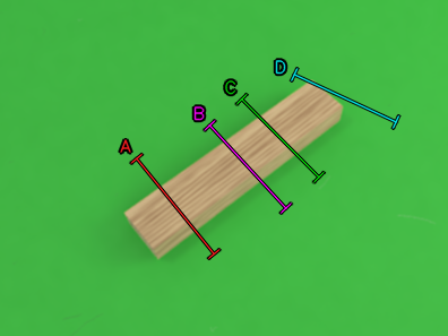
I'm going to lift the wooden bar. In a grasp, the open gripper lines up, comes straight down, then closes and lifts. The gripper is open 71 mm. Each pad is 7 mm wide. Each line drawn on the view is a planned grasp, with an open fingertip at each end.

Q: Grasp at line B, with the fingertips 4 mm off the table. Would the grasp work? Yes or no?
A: Yes
